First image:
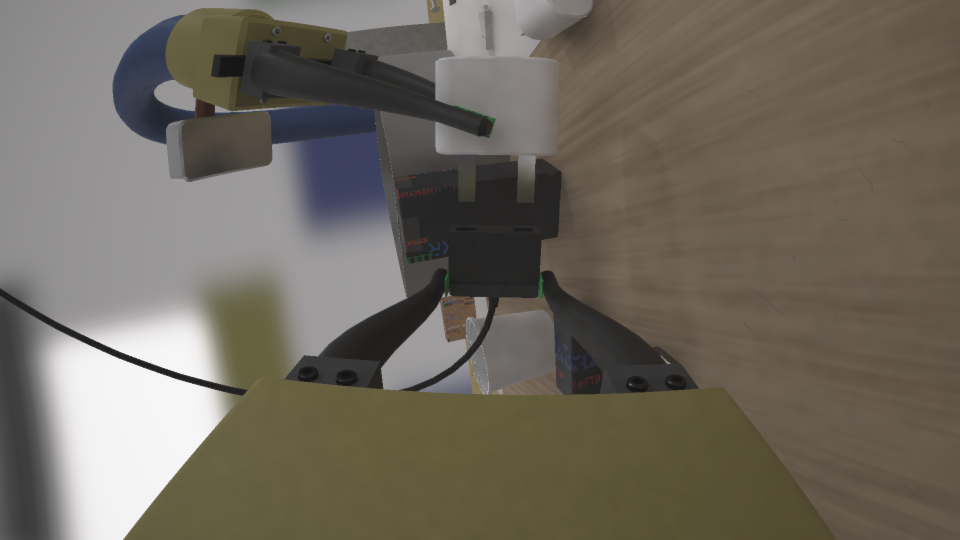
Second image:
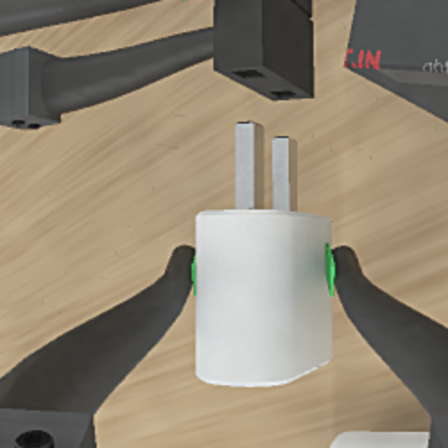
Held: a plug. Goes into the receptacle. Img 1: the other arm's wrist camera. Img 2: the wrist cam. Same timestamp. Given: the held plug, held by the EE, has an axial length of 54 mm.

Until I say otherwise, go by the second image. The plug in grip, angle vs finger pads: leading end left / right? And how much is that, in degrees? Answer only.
0.3 degrees left
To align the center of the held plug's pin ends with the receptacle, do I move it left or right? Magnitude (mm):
0 mm
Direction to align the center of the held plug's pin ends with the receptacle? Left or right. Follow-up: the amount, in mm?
0 mm
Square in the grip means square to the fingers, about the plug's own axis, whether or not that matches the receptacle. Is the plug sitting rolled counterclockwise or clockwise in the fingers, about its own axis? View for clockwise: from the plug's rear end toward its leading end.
Counterclockwise
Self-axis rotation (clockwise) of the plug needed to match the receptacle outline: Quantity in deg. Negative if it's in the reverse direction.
0.0
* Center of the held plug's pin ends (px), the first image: (496, 202)
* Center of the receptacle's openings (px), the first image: (495, 229)
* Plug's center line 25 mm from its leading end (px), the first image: (497, 136)
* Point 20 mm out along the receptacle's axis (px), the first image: (495, 177)
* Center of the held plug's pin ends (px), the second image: (268, 131)
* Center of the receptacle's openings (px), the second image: (268, 85)
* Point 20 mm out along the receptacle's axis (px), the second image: (268, 172)
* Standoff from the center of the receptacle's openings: 11 mm
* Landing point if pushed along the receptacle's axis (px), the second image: (268, 85)
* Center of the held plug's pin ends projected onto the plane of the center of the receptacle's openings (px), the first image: (495, 229)
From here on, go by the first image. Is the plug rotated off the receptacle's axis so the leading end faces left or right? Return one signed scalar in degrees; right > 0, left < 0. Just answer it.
0.0
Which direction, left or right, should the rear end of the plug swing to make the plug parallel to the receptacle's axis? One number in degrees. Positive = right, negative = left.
0.0
